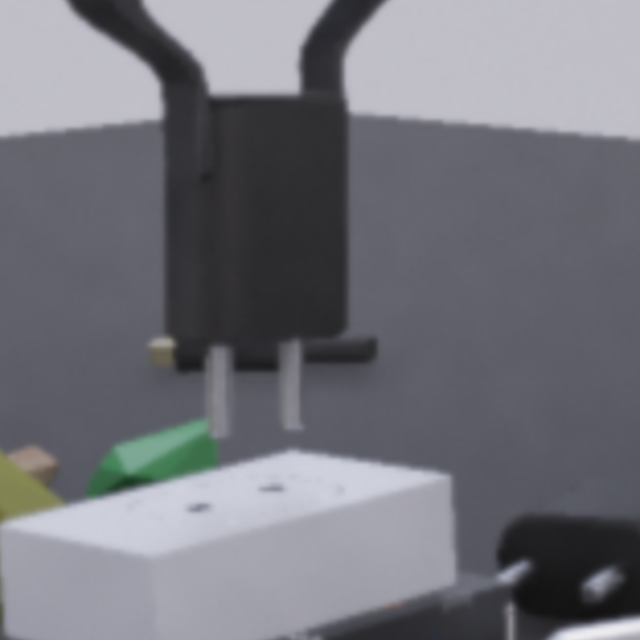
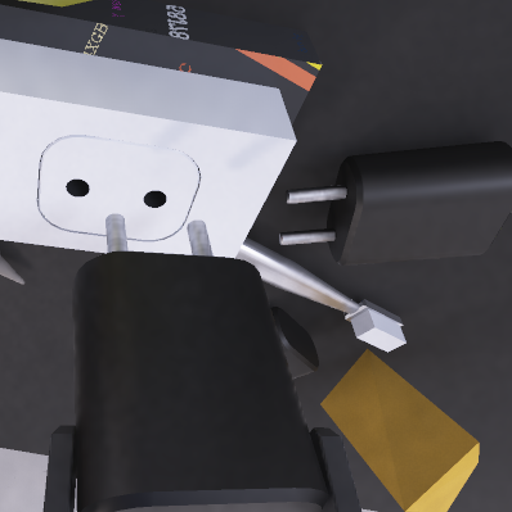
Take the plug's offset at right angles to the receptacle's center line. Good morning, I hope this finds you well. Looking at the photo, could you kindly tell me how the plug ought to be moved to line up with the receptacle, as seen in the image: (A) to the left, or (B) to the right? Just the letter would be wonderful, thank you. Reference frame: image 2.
A
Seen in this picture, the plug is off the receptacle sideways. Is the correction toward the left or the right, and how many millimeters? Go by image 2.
Toward the left, 9.1 mm
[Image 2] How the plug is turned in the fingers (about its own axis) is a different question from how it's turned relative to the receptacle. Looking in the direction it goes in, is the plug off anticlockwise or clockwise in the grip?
clockwise
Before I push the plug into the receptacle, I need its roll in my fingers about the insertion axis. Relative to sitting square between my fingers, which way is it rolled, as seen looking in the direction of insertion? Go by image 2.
Clockwise
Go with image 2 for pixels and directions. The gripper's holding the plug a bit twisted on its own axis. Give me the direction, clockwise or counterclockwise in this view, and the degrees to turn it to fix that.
Counterclockwise, 10°
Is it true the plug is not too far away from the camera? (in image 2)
Yes
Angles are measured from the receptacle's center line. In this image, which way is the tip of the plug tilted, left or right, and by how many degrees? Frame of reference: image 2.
Left, 5 degrees
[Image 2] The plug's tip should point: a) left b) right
b
